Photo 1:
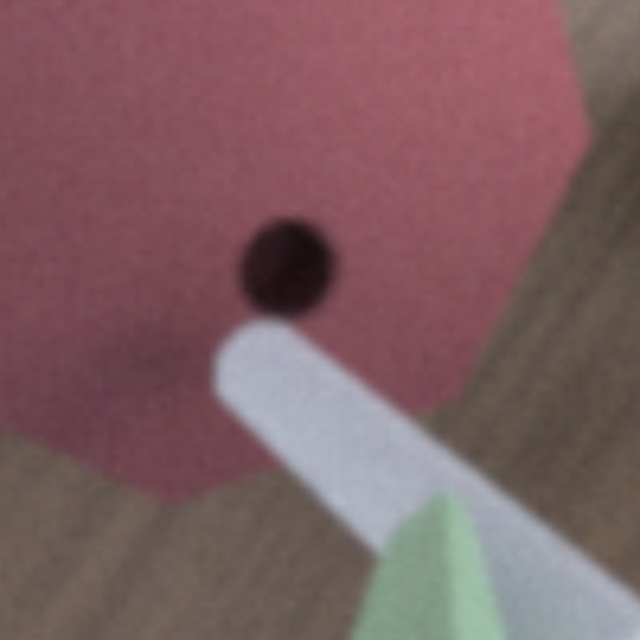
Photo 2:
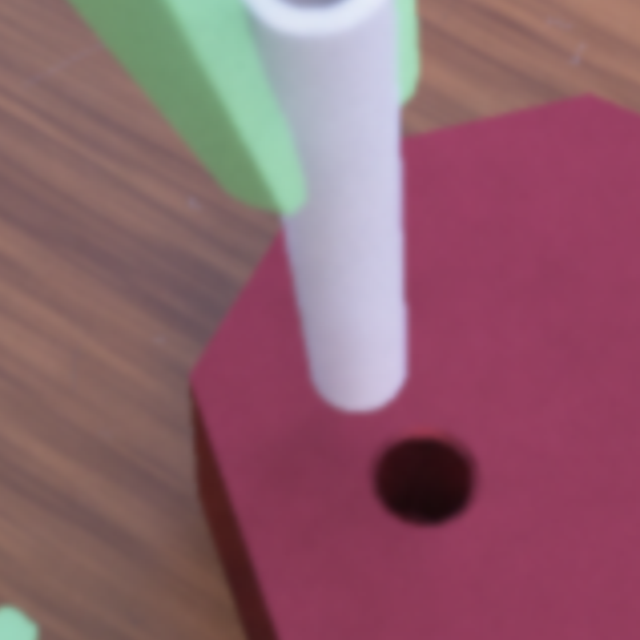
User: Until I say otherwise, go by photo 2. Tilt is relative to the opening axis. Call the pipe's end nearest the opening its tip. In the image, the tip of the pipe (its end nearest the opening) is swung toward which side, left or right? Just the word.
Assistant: right
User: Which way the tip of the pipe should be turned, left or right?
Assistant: It should be turned to the left.
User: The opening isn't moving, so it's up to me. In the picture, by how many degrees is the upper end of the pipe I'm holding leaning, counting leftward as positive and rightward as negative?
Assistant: 4.9°
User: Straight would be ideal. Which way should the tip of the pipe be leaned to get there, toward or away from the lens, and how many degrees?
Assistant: Toward the lens, 9.4°
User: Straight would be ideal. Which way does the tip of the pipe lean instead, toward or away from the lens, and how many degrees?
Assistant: Away from the lens, 9.4°
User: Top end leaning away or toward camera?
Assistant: toward
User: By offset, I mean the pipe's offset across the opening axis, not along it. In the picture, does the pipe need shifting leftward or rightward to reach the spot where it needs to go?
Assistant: It needs shifting rightward.
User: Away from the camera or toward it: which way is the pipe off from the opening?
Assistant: away
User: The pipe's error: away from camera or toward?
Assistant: Away from the camera.
